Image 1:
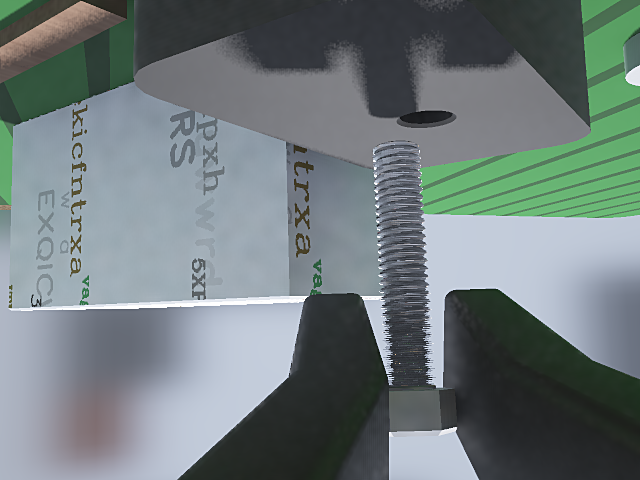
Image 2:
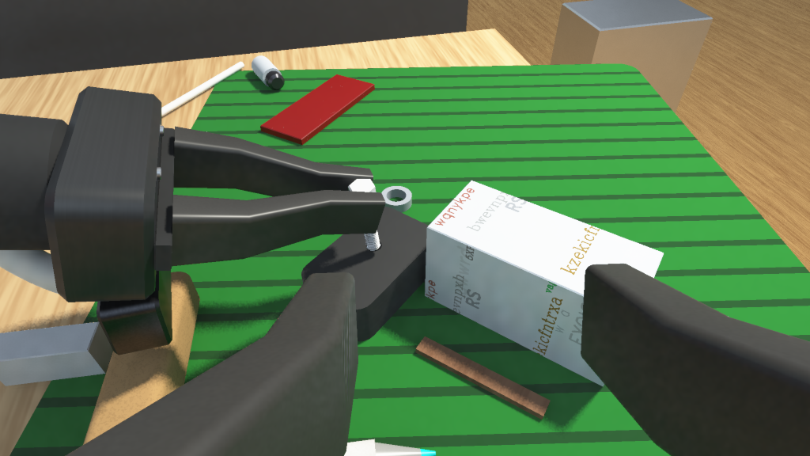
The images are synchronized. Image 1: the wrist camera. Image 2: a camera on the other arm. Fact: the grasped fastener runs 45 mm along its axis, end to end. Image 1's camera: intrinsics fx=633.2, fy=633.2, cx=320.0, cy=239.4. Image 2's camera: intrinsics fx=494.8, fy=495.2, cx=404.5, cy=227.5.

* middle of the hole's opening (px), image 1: (426, 119)
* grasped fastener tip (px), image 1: (395, 148)
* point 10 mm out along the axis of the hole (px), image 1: (429, 178)
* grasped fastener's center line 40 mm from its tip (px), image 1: (411, 398)
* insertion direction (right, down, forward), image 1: [-0.03, -0.99, 0.11]
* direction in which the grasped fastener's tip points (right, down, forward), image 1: [-0.03, -0.98, 0.20]
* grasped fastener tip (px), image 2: (373, 246)
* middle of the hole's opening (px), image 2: (373, 245)
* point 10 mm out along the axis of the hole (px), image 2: (372, 233)
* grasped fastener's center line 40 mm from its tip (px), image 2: (362, 192)
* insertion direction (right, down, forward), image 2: [0.01, 0.74, 0.68]
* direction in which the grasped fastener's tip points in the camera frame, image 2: [0.10, 0.72, 0.69]
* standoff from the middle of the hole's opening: 5.2 mm
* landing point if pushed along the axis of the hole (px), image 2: (373, 252)
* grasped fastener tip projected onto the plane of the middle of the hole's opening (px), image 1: (394, 117)

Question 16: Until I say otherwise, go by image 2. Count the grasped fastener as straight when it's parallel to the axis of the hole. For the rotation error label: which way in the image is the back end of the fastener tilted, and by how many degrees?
Left, 5°

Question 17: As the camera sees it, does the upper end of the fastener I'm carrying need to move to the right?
Yes

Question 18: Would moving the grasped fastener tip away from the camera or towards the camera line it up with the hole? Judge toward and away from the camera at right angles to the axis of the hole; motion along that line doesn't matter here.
away

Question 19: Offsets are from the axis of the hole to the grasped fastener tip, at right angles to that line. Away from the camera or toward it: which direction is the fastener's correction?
Away from the camera.

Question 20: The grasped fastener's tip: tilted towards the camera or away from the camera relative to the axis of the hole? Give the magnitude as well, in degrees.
away, 1 degree

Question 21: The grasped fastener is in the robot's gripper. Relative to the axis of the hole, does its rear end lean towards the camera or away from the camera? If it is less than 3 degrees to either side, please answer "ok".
ok
